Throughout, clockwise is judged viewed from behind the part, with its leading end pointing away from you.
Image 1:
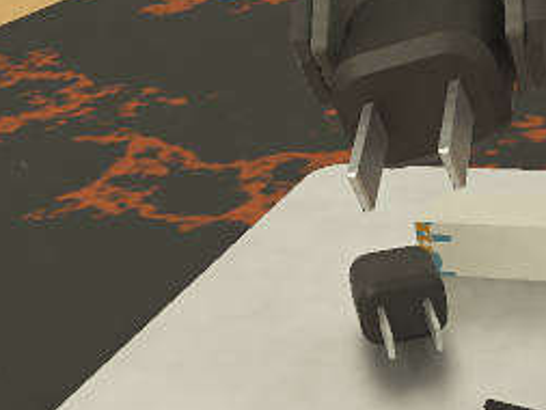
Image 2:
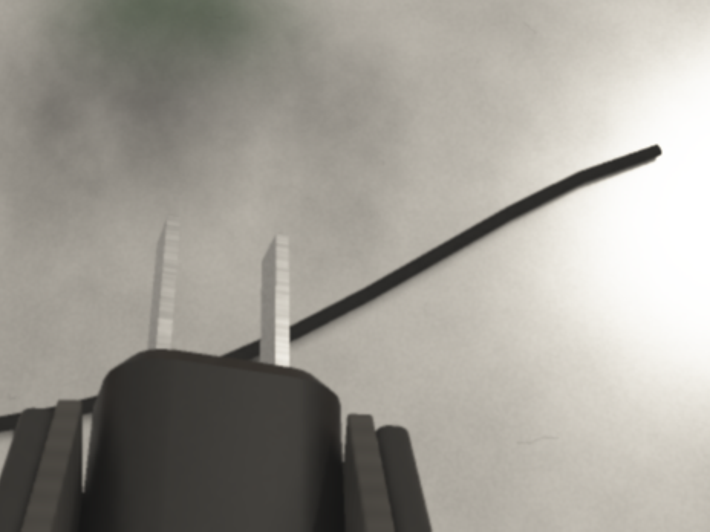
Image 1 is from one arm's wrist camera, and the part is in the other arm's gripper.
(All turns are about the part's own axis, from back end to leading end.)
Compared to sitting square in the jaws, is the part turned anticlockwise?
no
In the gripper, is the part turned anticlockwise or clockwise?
clockwise
